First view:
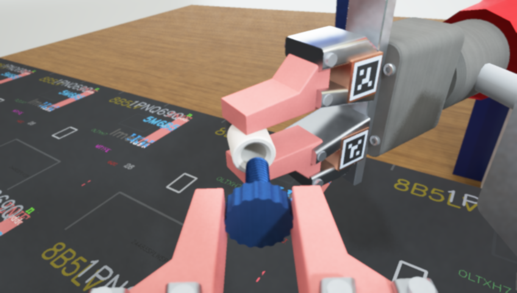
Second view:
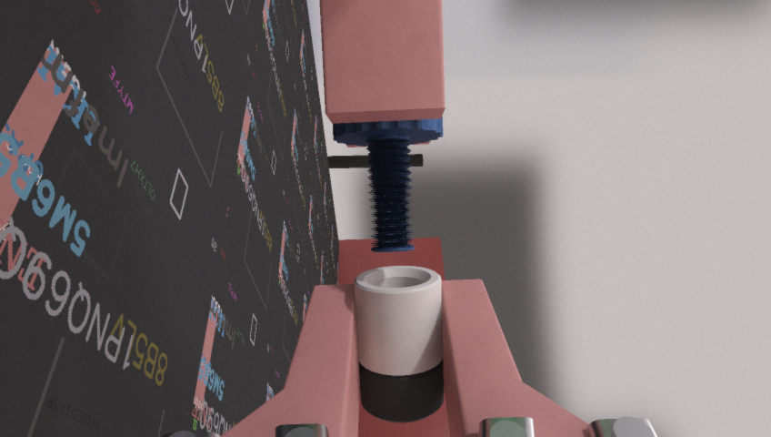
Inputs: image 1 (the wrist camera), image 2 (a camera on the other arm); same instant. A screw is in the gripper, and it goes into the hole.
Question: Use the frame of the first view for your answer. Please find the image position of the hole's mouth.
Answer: [254, 156]

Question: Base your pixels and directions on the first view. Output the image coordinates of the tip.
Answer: [257, 166]

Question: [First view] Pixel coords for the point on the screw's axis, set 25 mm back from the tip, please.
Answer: [258, 220]

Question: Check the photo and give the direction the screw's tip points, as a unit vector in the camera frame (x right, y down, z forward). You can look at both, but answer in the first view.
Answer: [-0.02, -0.56, 0.83]

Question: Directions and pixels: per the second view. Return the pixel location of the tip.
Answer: [392, 250]

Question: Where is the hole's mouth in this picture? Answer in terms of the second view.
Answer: [397, 277]

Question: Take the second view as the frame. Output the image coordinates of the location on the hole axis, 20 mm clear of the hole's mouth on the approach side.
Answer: [392, 163]

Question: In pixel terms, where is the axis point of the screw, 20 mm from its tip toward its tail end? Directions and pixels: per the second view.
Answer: [388, 136]

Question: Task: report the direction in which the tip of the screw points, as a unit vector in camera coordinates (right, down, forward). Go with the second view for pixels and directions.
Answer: [0.04, 1.00, 0.01]

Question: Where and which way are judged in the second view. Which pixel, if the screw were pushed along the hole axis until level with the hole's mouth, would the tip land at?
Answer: [393, 277]

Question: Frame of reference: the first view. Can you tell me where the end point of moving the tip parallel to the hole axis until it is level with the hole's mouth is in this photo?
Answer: [254, 157]

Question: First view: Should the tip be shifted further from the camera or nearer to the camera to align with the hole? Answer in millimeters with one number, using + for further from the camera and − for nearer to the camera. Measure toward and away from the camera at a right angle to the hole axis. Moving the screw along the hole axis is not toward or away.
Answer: -1

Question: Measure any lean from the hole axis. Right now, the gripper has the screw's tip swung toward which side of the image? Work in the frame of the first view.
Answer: Right

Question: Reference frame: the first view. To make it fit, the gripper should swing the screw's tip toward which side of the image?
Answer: Left
